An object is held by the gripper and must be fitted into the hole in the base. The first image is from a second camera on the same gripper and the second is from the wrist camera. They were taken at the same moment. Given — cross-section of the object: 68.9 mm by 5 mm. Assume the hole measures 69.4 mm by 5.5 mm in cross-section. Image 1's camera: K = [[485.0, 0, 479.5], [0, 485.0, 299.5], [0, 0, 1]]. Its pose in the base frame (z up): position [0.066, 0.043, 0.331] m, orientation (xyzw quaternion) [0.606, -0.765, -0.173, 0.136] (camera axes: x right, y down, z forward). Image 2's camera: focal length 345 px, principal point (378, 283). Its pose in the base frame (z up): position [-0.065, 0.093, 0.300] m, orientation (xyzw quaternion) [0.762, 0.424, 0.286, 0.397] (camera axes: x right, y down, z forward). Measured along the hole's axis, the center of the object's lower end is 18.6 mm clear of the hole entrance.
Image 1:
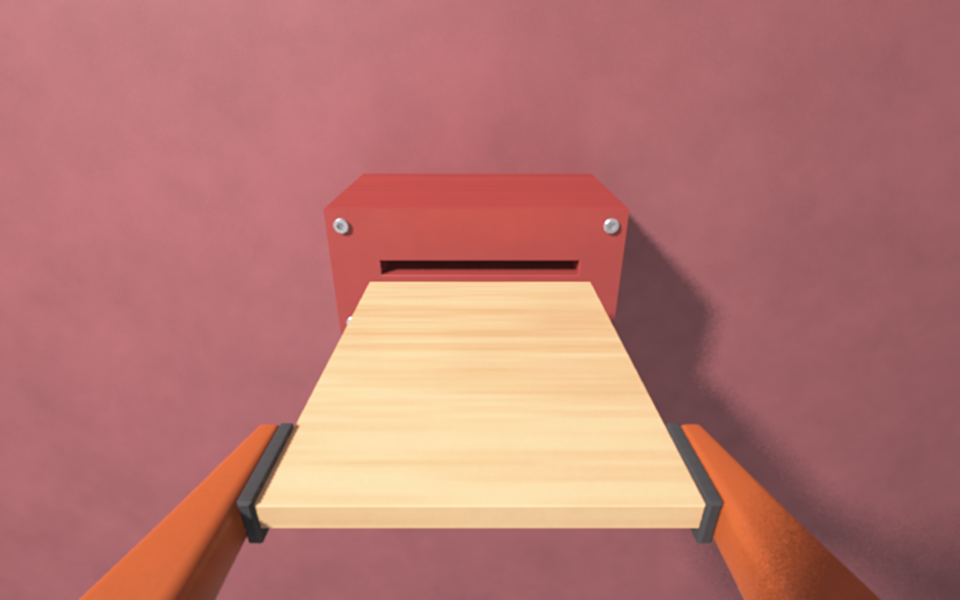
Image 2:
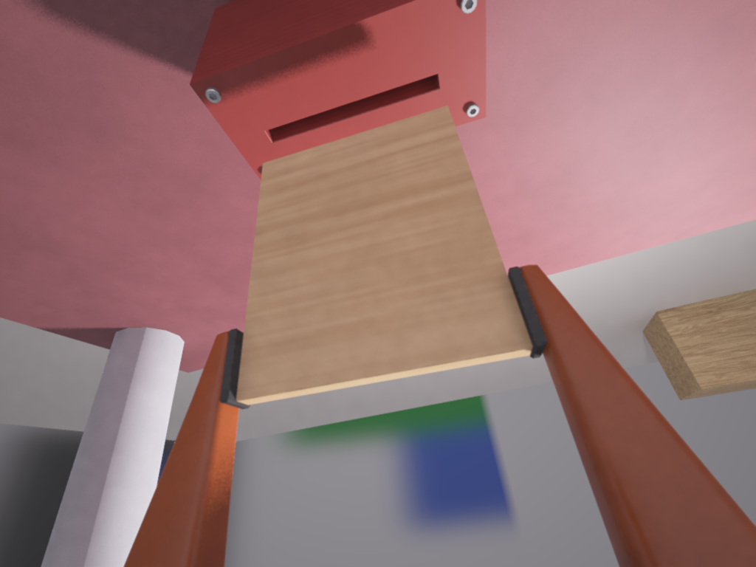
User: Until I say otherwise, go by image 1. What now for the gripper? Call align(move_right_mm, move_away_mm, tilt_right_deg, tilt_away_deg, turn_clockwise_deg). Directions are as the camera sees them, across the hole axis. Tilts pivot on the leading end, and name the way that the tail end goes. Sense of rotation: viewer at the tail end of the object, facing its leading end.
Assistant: align(0.0, 0.2, 0, 0, 0)
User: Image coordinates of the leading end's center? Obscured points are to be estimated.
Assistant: (480, 289)
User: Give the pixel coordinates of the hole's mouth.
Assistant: (480, 267)
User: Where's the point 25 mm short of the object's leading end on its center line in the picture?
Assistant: (480, 327)
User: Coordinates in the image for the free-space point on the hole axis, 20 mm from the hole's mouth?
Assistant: (480, 291)
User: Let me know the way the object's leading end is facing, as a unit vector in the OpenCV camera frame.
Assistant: [0.00, -0.43, 0.90]
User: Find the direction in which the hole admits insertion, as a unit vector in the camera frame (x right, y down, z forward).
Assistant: [0.00, -0.43, 0.90]
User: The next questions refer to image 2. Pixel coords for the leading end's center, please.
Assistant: (352, 141)
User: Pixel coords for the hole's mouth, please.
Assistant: (349, 110)
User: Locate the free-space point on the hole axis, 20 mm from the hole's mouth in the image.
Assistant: (353, 143)
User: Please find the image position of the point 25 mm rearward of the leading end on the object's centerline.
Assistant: (357, 190)
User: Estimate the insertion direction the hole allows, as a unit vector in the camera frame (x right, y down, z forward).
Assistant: [-0.10, -0.85, 0.52]
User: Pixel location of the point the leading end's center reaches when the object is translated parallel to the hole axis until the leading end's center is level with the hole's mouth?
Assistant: (350, 110)
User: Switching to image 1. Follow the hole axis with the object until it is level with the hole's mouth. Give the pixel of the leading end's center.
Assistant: (480, 267)
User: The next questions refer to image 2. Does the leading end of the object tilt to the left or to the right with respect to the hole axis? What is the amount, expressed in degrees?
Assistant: 0 degrees
